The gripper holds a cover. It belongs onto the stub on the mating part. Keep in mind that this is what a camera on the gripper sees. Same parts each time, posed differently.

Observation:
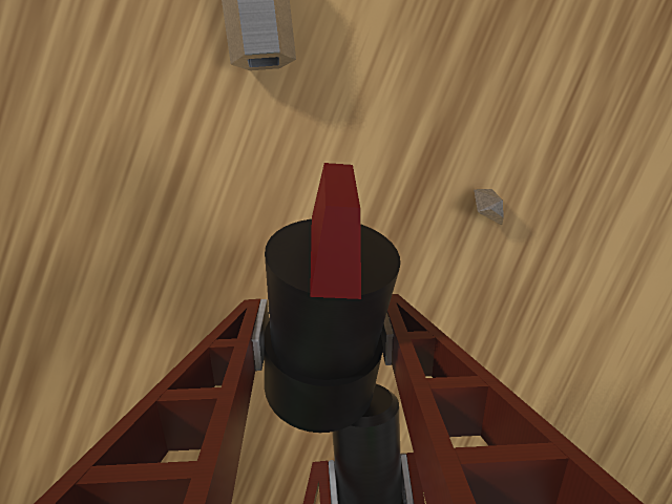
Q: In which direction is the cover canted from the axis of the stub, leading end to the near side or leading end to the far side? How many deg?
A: far side, 19.4 degrees
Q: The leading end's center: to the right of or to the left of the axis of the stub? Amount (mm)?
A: left, 13.4 mm
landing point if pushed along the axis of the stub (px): (320, 400)

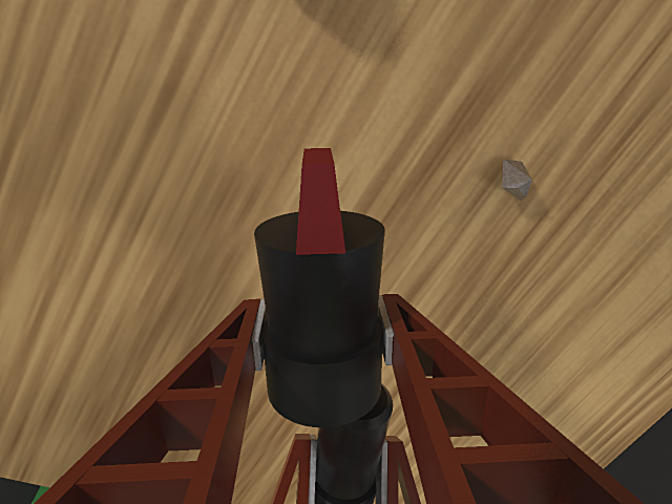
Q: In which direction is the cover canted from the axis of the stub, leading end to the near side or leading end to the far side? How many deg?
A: near side, 7.2 degrees
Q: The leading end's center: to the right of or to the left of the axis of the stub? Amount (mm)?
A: left, 10.6 mm
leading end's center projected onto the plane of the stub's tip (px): (323, 392)

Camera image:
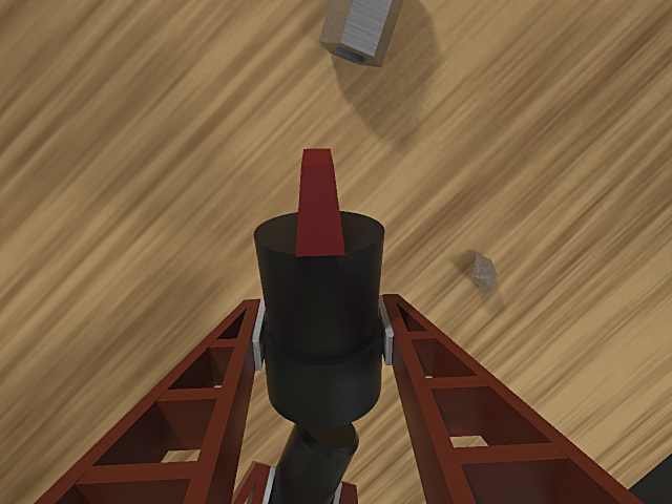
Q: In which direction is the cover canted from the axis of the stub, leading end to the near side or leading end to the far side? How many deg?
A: far side, 9.5 degrees
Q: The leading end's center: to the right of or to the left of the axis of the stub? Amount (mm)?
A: left, 6.6 mm
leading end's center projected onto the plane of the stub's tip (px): (306, 427)

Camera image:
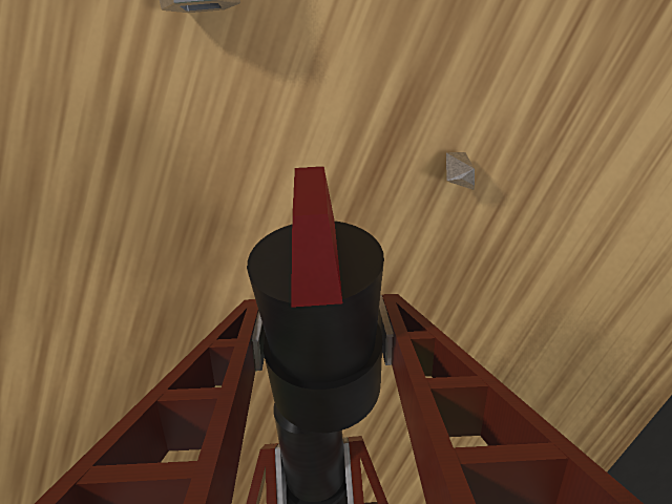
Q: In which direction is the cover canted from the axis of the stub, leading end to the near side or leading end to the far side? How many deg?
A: far side, 7.6 degrees
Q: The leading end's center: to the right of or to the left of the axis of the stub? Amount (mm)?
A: right, 6.8 mm
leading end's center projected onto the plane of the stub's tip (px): (327, 399)

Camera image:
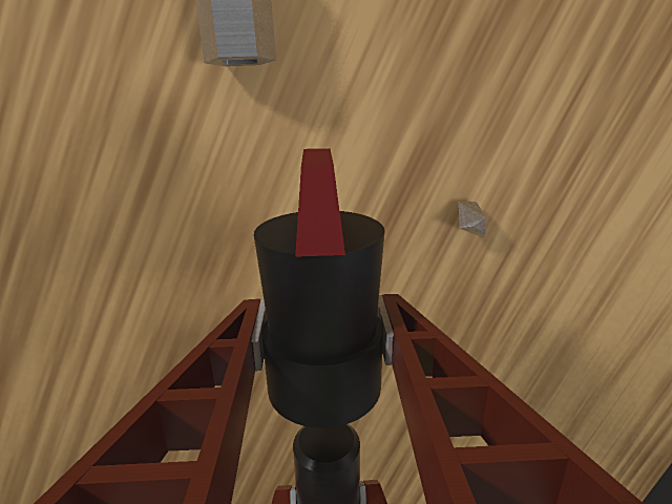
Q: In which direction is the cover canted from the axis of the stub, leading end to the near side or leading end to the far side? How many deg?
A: 0.0 degrees
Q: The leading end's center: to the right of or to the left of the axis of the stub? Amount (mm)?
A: 0.0 mm
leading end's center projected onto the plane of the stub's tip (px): (326, 438)

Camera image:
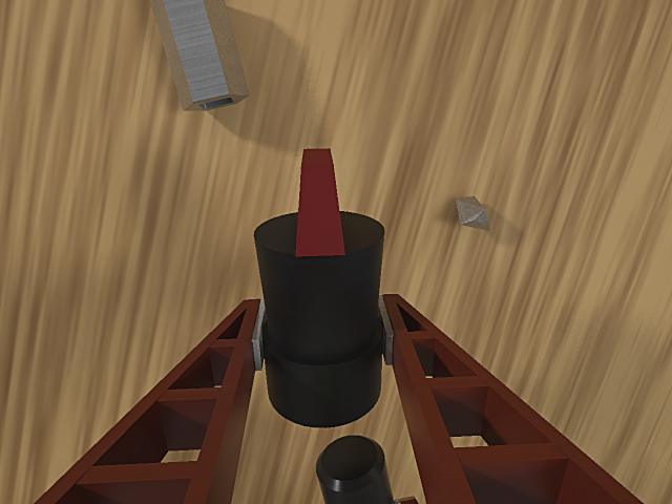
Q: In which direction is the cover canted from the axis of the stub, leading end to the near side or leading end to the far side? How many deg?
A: far side, 6.2 degrees
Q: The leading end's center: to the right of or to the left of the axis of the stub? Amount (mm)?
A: left, 2.0 mm
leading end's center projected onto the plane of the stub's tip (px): (339, 447)

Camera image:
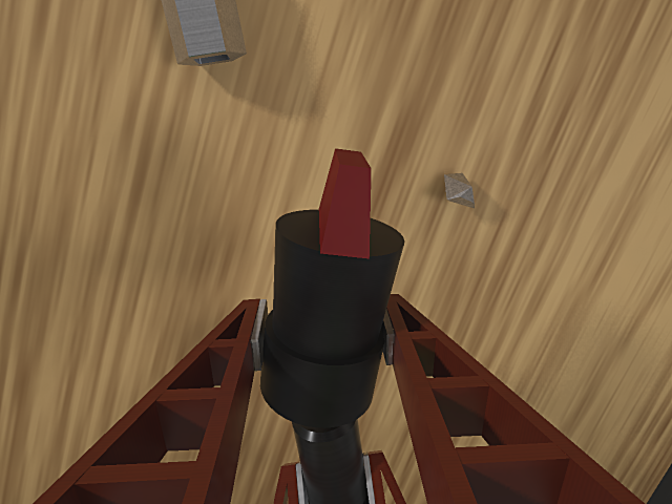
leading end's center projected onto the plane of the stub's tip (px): (324, 426)
